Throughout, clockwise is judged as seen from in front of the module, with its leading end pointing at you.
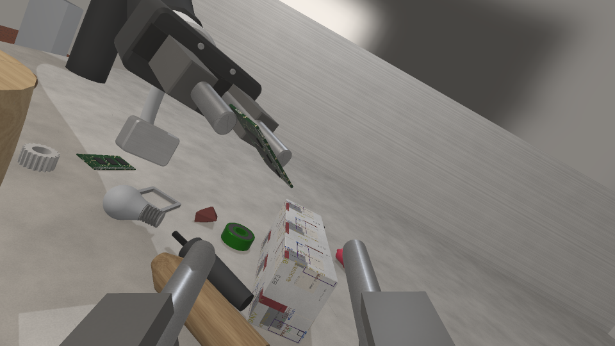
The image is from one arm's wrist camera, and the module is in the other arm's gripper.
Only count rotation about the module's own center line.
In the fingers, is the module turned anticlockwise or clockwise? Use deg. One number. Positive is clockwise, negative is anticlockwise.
+21
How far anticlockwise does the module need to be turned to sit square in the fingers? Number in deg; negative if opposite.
+21
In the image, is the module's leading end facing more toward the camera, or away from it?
Toward
